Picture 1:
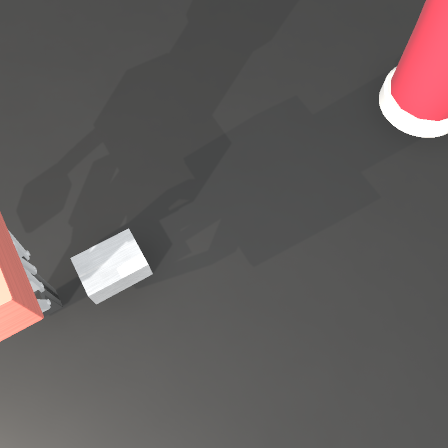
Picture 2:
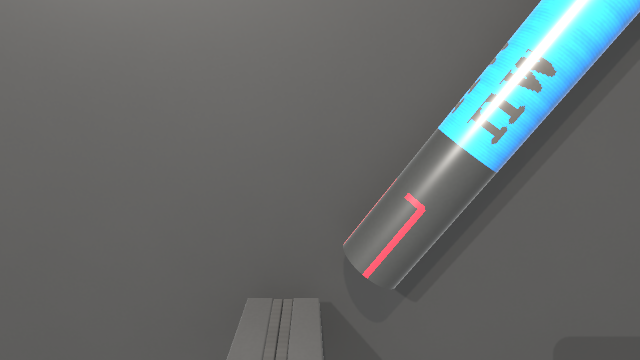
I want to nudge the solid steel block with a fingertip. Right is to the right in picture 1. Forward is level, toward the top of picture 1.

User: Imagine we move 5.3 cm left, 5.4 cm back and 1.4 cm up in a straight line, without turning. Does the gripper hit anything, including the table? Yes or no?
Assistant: No
